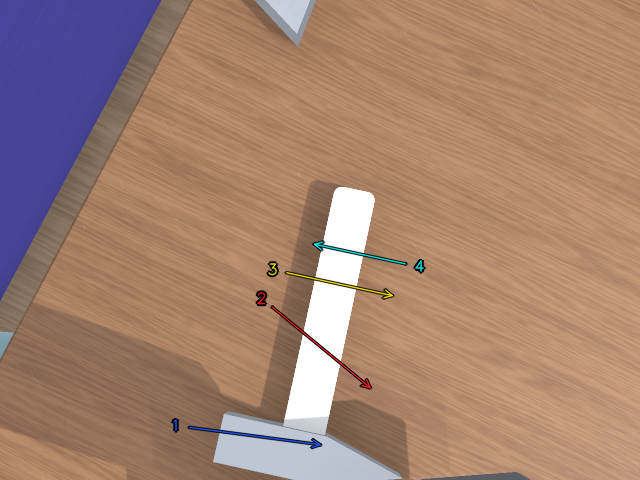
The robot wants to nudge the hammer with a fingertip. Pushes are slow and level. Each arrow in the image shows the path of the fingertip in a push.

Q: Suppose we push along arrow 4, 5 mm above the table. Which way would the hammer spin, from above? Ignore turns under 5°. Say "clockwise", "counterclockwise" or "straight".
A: counterclockwise
